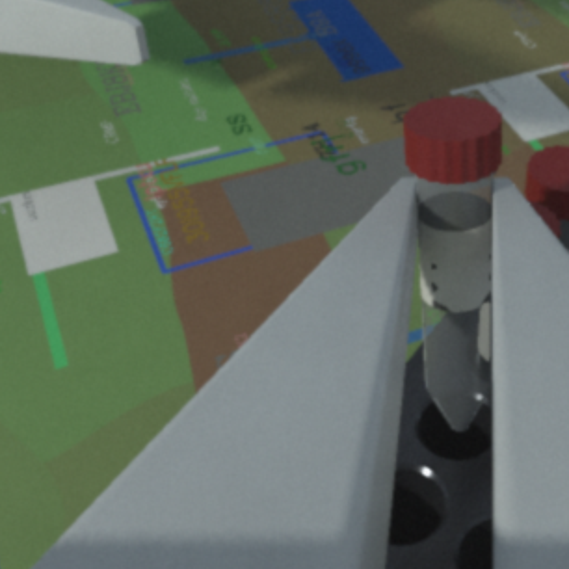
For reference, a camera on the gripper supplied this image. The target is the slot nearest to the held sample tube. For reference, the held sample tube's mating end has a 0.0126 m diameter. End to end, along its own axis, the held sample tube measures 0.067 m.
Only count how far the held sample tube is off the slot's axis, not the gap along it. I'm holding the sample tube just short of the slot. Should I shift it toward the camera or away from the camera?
I should shift it away from the camera.
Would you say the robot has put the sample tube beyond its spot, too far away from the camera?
No
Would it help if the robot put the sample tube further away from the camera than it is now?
Yes
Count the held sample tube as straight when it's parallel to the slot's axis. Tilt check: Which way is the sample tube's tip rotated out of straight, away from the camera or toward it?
The tip is rotated 8° toward the camera.
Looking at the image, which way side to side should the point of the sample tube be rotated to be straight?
Left
